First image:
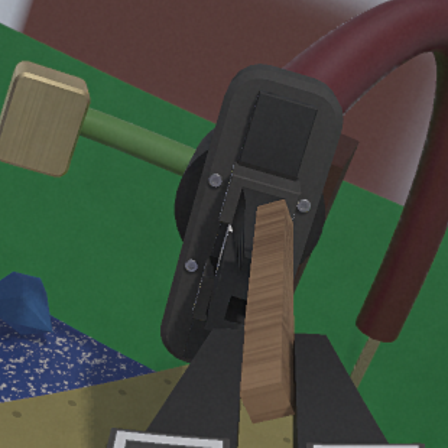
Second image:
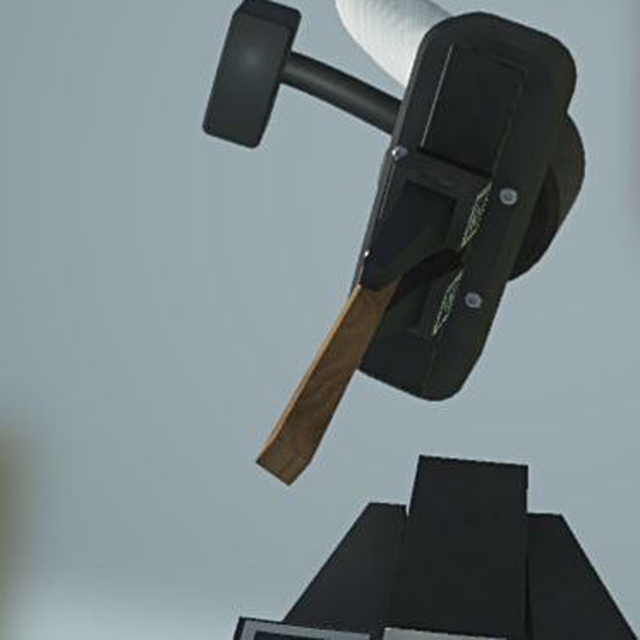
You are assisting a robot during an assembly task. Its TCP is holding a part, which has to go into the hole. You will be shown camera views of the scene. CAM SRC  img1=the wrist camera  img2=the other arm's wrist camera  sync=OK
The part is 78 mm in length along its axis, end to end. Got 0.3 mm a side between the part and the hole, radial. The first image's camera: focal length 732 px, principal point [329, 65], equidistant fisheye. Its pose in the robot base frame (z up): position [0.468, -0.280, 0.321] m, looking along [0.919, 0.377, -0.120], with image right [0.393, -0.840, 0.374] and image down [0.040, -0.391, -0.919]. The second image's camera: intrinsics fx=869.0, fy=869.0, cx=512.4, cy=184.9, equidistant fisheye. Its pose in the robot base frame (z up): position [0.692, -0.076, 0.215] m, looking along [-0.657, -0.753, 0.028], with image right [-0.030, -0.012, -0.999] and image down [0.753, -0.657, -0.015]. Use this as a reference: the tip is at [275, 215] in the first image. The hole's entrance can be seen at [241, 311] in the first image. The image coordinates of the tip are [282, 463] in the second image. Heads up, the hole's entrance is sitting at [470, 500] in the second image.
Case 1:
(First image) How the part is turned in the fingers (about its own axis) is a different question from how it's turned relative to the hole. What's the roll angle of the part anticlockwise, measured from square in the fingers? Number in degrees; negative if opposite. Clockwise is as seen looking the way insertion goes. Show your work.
Across its tip, its midline runs from [261, 218] to [288, 211]
Square in the fingers, that would run from [261, 214] to [289, 216]
So it's rolled about 21° anticlockwise
=> 21

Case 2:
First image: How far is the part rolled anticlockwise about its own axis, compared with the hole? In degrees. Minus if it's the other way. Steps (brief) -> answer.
Across its tip, its midline runs from [261, 218] to [288, 211]
Matched to the hole, that would run from [261, 211] to [288, 219]
So it's rolled about 34° anticlockwise
=> 34

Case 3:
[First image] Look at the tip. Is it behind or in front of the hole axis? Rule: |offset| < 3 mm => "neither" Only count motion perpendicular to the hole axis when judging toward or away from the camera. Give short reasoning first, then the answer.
The first image: tip at [275, 215], hole at [241, 311]
The second image: tip at [282, 463], hole at [470, 500]
Let g be the gap along the axis, d the offset away from the first image's camera, and s the offset to the right in the first image
s ≈ 6.9 mm
In the first image it looks -26.2 mm out along the axis: 0.47 g + 0.88 d - 0.03 s = -26.2
In the second image it looks 2.0 mm out along the axis: 0.66 g - 0.13 d - 0.74 s = 2.0
Solving: g = 4.5 mm, d = -31.9 mm
=> In front

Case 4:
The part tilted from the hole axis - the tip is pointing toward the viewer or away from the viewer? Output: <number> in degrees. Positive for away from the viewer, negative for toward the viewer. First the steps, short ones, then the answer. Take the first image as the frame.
Tip at [275, 215]
50 mm back along its center line: [270, 316]
If it were straight, that would be at [272, 302]
The difference has a component of 14.5 px away from the viewer
At about 4.39 px/mm, that's 14.5 / 4.39 = 3.3 mm
Its back end leans asin(3.3 / 50) = 4° that way, so its tip points toward the viewer
=> -4

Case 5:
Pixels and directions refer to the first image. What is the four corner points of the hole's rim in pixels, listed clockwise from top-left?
[231, 296], [259, 303], [251, 327], [224, 320]

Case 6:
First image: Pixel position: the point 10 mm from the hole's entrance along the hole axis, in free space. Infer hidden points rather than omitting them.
[239, 329]

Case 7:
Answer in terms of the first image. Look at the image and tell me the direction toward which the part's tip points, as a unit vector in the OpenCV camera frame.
[-0.05, -0.21, 0.98]

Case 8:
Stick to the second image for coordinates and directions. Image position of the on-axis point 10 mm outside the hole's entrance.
[474, 463]

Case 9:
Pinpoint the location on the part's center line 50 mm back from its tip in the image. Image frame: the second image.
[354, 326]

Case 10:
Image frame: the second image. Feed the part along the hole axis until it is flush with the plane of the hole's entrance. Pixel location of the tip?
[275, 479]

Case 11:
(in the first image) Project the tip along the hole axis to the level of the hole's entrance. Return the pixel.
[275, 209]
